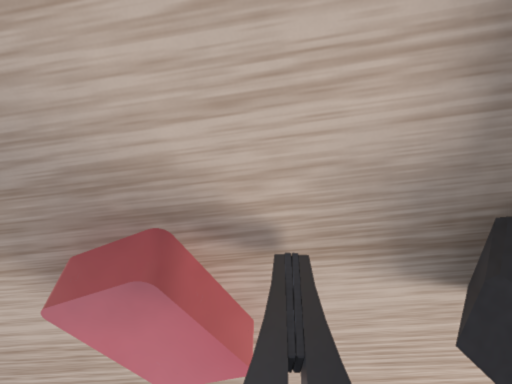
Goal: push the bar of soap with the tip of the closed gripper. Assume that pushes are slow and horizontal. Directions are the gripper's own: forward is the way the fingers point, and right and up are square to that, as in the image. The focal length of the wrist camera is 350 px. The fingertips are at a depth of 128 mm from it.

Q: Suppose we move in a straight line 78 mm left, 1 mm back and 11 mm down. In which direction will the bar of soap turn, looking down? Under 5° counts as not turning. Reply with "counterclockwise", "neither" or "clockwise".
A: counterclockwise
